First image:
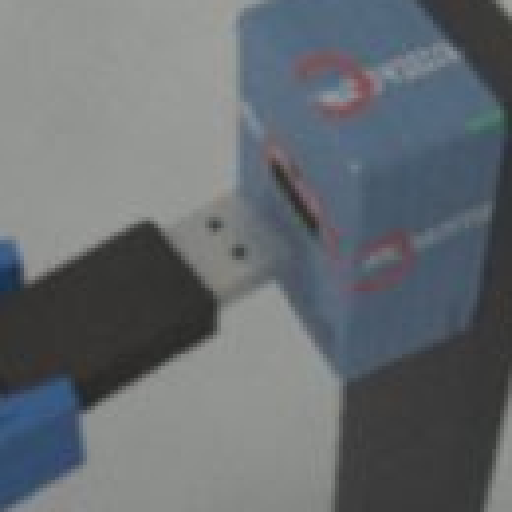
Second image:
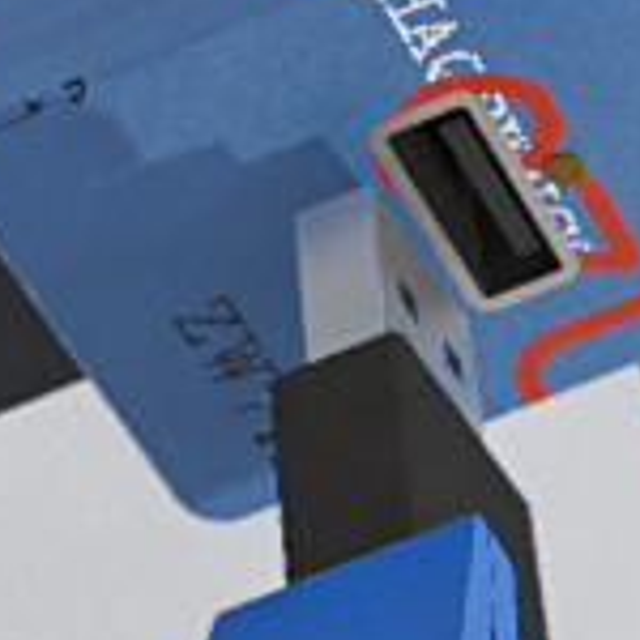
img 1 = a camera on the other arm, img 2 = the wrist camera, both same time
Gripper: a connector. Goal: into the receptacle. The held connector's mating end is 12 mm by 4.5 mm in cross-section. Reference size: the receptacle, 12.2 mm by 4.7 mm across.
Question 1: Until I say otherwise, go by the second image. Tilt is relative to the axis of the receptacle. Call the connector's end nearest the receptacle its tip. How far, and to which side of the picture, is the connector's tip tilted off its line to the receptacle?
4° to the left
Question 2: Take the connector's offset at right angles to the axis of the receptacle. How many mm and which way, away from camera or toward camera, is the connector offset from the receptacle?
1.1 mm away from the camera.
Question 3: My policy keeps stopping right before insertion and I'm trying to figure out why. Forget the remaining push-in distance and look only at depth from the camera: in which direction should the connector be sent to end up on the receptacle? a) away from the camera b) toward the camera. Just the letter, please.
b
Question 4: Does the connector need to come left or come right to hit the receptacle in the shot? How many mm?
Right, 5.0 mm
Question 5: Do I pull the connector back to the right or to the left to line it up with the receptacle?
right
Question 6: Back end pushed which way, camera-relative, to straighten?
Toward the camera.
